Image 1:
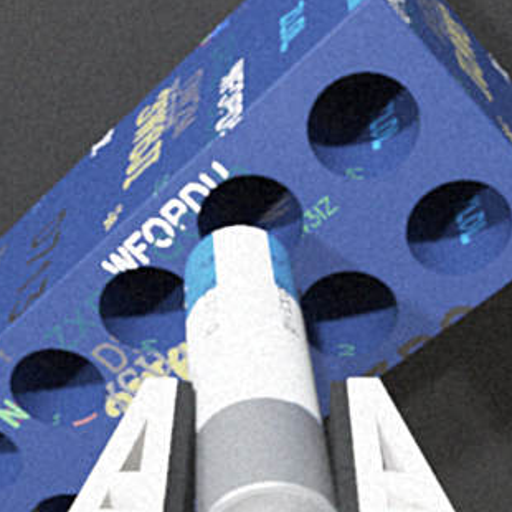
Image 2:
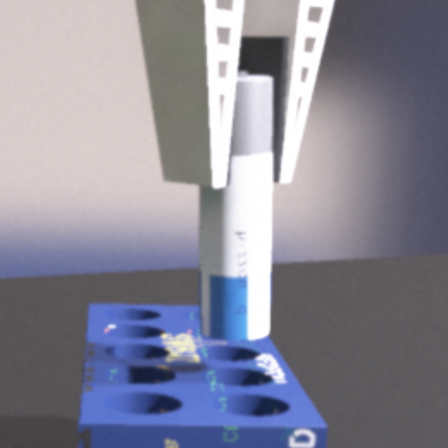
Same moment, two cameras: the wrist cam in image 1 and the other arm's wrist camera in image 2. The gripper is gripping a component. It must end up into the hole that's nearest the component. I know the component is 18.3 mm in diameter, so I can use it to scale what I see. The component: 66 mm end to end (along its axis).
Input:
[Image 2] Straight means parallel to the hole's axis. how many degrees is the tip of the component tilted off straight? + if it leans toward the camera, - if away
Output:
-4°
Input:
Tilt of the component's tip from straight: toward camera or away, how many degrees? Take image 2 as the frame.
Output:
Away, 4°
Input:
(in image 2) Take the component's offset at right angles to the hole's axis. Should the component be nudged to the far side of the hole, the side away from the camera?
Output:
No
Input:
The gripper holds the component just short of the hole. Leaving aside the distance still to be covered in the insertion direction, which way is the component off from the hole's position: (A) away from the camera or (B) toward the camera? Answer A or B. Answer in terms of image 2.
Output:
A
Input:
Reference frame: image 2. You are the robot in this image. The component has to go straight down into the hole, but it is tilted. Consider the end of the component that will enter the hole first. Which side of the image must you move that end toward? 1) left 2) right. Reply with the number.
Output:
1
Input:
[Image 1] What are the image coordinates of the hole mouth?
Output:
(250, 223)
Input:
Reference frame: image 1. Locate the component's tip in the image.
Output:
(238, 274)
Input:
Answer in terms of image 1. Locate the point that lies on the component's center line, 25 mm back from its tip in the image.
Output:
(248, 359)
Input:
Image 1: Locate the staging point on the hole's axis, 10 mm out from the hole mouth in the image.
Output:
(250, 252)
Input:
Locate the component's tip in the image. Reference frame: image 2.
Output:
(234, 331)
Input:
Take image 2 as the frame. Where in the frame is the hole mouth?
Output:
(238, 376)
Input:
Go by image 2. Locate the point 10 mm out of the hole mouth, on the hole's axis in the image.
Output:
(240, 339)
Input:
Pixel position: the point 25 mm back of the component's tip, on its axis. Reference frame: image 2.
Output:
(234, 238)
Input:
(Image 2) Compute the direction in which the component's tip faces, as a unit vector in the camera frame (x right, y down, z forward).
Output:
[0.01, 0.95, 0.30]
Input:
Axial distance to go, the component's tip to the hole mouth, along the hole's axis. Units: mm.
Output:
11.3 mm
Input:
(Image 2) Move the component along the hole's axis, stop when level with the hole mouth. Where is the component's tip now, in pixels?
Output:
(231, 373)
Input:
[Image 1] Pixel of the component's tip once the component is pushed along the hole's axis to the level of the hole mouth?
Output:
(240, 241)
